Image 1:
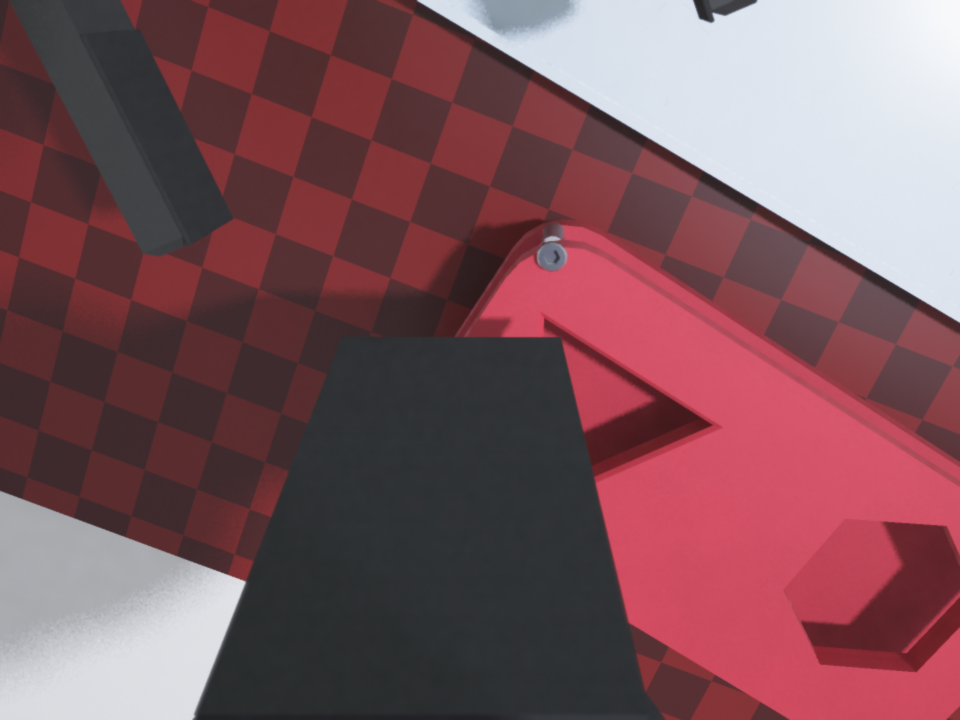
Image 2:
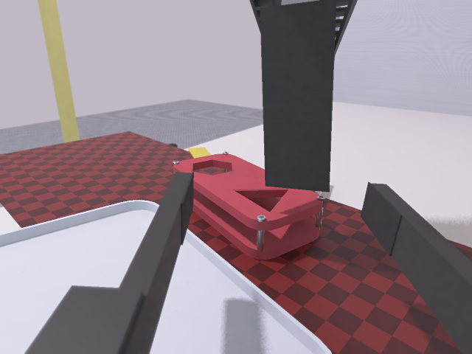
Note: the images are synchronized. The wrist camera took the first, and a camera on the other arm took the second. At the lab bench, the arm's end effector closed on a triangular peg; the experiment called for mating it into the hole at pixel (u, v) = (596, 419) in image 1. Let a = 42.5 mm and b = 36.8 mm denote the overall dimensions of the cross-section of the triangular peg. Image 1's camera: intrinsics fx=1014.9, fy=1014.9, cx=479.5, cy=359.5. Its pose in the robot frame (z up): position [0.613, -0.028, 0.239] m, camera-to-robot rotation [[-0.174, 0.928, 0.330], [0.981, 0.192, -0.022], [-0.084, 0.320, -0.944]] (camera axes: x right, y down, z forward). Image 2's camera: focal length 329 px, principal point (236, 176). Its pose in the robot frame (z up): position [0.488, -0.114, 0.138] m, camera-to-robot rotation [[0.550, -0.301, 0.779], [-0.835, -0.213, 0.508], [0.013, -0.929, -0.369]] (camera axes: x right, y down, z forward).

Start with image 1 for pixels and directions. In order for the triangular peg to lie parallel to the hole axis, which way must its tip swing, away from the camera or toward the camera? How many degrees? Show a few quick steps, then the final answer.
If it were straight, the triangular peg would be seen about 22° from end-on
It's seen about 22° from end-on
Its rear end leans 22 - 22 = 0°
Answer: 0°

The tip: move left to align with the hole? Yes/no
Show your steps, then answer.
Tip at (451, 395), hole at (596, 419)
Gap along the axis ≈ 20.8 mm
Pushed straight in, it lands at (462, 361)
Its miss has a component of 139.5 px left
Scale that way ≈ 4.59 px/mm
Offset = 139.5 / 4.59 = 30.4 mm
Answer: No

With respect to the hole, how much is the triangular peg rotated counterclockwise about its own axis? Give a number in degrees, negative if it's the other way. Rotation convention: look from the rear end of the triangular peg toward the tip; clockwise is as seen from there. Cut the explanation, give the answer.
32

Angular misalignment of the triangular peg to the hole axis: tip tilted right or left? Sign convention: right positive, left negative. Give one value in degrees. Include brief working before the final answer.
Tip at (451, 395)
50 mm back along its center line: (443, 519)
If it were straight, that would be at (415, 511)
The difference has a component of 28.6 px right
At about 6.57 px/mm, that's 28.6 / 6.57 = 4.4 mm
Its rear end leans asin(4.4 / 50) = 5° that way, so its tip points left
Answer: -5

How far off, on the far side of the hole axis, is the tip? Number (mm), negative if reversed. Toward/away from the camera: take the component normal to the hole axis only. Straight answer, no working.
-9.9

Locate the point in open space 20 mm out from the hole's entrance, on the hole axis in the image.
(598, 456)

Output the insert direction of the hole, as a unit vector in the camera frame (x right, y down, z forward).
[0.08, -0.32, 0.94]

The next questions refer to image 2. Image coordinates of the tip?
(300, 183)

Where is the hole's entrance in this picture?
(264, 195)

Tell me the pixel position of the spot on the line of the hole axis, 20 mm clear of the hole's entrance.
(265, 171)

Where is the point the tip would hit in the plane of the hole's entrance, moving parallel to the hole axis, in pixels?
(297, 210)

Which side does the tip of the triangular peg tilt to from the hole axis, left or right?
Right

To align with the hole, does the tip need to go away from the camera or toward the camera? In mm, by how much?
19.4 mm away

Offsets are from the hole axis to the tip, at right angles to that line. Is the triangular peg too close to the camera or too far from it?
Too close
